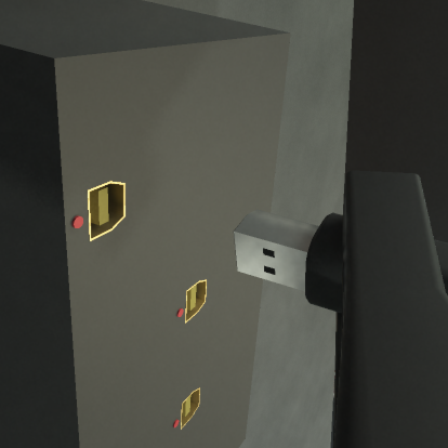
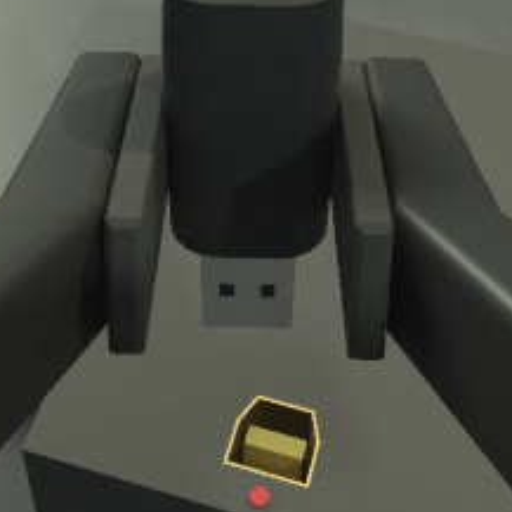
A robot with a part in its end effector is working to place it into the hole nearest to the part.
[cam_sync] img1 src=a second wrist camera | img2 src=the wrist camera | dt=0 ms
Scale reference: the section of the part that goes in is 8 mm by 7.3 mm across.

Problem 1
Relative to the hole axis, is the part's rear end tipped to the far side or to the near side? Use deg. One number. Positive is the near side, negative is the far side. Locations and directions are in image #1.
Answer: -1
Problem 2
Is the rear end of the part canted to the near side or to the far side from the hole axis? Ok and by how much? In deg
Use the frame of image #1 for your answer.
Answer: 1 deg to the far side
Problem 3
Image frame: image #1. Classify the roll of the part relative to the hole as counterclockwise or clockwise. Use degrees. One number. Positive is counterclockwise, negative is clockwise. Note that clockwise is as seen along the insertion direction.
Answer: 15
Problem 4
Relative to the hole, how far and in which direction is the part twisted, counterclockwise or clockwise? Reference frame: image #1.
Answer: It's twisted 15° counterclockwise.
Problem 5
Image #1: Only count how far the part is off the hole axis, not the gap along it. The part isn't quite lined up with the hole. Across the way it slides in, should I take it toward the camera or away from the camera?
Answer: away
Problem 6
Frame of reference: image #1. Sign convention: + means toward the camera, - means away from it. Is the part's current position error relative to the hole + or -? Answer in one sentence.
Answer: The error is +.
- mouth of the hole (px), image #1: (107, 207)
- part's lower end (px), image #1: (245, 236)
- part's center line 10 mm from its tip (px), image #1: (306, 253)
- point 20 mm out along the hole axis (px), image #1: (210, 241)
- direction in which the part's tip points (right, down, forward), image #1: [-0.94, -0.25, 0.21]
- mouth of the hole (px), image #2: (275, 438)
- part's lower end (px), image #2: (247, 294)
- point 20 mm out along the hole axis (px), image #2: (283, 336)
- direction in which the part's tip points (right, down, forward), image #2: [-0.01, 0.75, 0.66]
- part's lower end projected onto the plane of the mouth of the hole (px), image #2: (242, 436)
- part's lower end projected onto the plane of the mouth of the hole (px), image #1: (103, 190)
